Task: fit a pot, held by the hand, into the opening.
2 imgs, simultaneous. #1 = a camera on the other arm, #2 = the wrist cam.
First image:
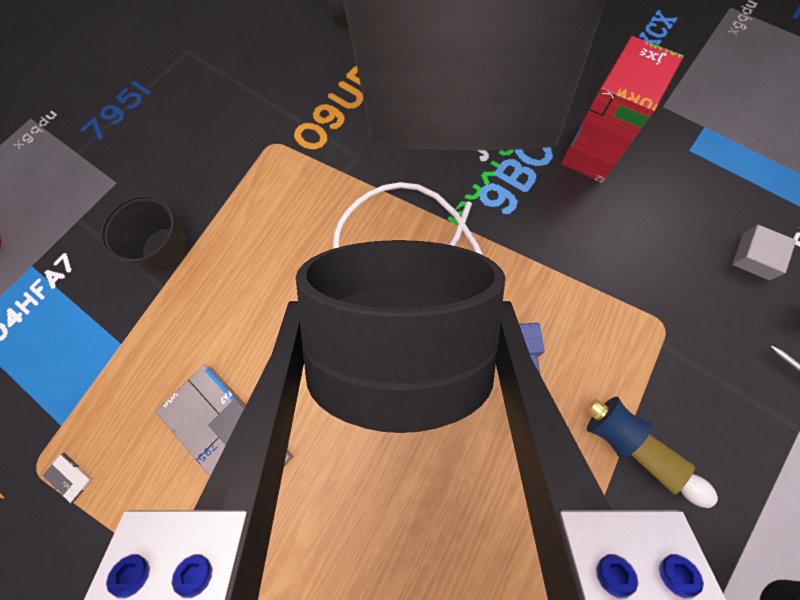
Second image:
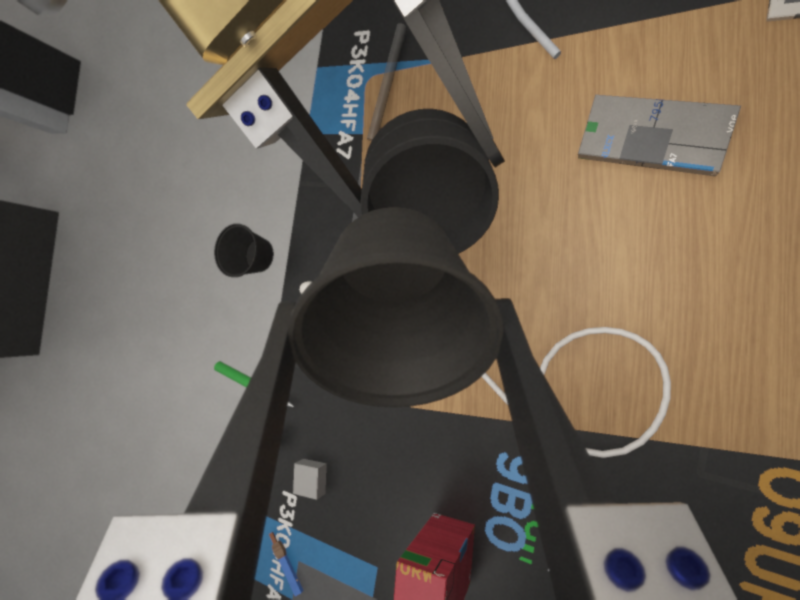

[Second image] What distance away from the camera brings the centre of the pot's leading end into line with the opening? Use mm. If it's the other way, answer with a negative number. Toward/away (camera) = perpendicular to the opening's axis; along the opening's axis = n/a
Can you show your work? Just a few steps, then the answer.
The second image: leading end at x=393, y=259, opening at x=429, y=205
The first image: leading end at x=462, y=142, opening at x=400, y=268
Let g be the gap along the axis, d the offset away from the second image's camera, and s the offset to the right in the second image
s ≈ -11.7 mm
In the second image it looks 12.3 mm out along the axis: 0.48 g + 0.87 d + 0.08 s = 12.3
In the first image it looks 22.1 mm out along the axis: 0.94 g + 0.3 d + 0.17 s = 22.1
Solving: g = 25.2 mm, d = 1.3 mm
So: -1.3
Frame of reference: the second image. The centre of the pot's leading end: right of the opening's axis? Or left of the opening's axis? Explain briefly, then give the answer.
Leading end at x=393, y=259, opening at x=429, y=205
Gap along the axis ≈ 25.3 mm
Pushed straight in, it lands at x=392, y=212
Its miss has a component of 37.5 px left
Scale that way ≈ 3.19 px/mm
Offset = 37.5 / 3.19 = 11.8 mm
So: left
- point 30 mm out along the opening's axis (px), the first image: x=401, y=113
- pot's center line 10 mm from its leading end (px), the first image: x=466, y=78
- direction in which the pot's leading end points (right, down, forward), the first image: [0.00, 0.92, 0.40]
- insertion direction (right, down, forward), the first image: [0.00, 0.91, 0.41]
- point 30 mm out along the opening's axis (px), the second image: x=438, y=261
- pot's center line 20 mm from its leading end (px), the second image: x=395, y=308
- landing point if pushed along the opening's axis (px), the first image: x=454, y=277
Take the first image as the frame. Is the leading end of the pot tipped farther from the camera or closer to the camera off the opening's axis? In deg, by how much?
1° closer
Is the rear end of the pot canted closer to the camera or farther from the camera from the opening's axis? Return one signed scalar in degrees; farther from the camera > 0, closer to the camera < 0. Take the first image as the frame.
1
